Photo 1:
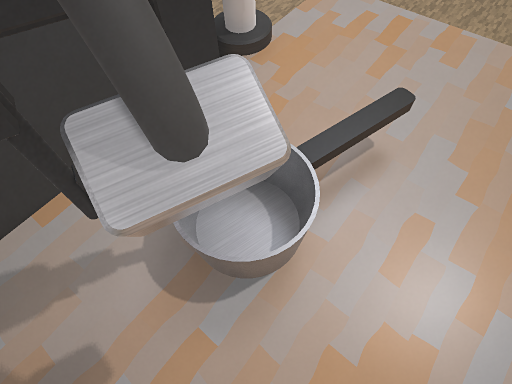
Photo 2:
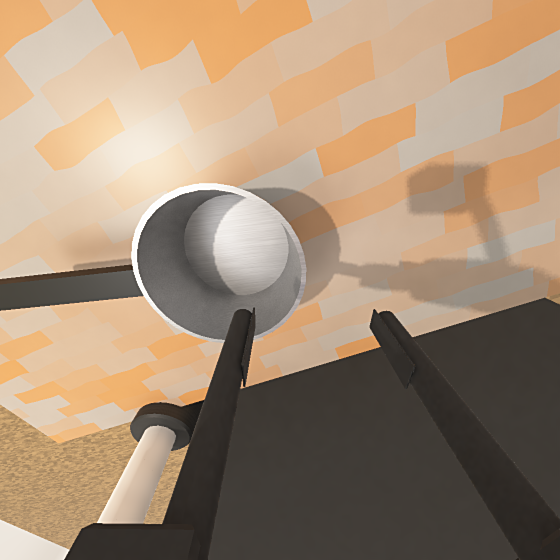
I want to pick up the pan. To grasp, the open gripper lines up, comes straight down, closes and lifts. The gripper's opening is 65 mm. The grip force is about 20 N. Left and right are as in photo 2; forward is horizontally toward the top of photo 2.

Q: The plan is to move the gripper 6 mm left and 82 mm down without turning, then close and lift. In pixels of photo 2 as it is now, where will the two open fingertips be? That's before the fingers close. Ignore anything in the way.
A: [258, 262] and [330, 263]

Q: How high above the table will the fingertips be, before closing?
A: 25 mm

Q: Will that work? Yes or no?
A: Yes

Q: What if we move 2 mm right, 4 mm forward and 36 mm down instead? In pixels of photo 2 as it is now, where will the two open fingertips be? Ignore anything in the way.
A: [263, 281] and [355, 282]

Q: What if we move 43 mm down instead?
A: [261, 282] and [349, 284]
